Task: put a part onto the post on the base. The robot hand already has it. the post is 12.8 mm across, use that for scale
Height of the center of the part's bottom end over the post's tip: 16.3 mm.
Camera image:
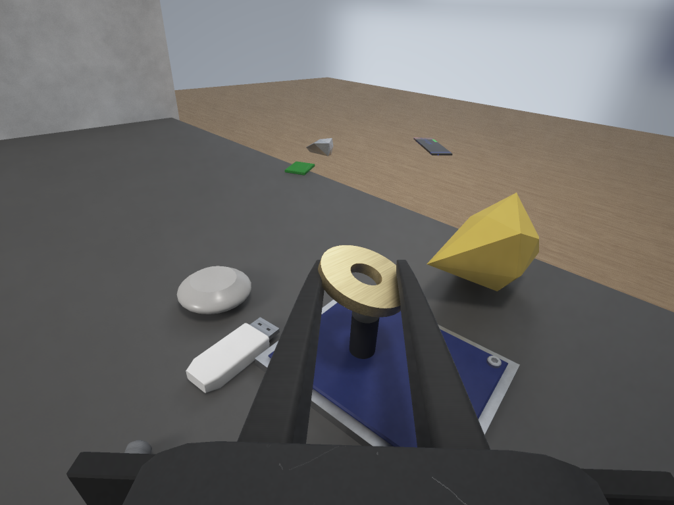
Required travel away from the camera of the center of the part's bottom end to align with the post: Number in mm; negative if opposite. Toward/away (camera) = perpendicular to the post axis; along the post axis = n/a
-0.7

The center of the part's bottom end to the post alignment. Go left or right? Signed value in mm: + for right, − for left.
+3.0

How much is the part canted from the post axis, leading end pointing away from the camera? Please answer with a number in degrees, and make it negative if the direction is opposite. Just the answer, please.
+1

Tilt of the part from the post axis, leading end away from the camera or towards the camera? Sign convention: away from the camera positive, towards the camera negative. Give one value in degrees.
+1
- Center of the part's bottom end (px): [362, 283]
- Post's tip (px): [365, 313]
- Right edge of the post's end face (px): [379, 315]
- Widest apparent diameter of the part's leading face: 94 px
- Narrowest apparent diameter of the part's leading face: 54 px
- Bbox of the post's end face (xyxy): [351, 304, 379, 323]
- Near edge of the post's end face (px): [365, 323]
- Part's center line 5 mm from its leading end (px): [366, 274]
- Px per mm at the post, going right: 2.2
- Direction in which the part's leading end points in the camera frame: [-0.32, 0.79, 0.52]
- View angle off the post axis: 50 deg
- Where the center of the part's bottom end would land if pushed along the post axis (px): [359, 311]
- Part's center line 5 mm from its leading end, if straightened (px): [362, 273]
